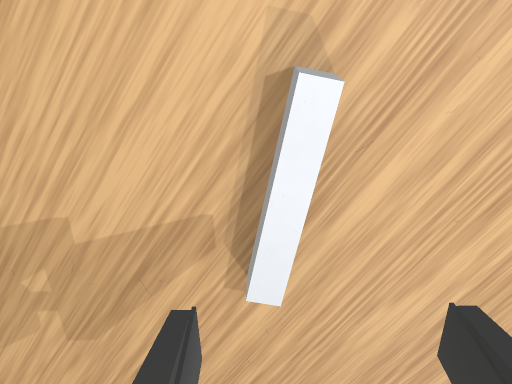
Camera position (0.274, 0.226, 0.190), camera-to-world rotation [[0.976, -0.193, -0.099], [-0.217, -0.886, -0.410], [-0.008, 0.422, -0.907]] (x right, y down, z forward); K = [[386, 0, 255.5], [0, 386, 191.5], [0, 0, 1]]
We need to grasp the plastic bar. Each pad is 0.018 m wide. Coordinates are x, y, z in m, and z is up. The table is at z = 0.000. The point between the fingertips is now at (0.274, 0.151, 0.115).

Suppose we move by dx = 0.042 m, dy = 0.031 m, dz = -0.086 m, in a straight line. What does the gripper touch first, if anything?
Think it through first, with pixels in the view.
Path of the gripper's tip: (320, 331) to (379, 104)
Height above the table: 0.115 m to 0.029 m
Nothing is in the way.
Answer: Nothing

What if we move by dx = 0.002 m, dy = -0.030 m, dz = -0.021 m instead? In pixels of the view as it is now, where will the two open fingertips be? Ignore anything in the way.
(238, 350) and (423, 348)
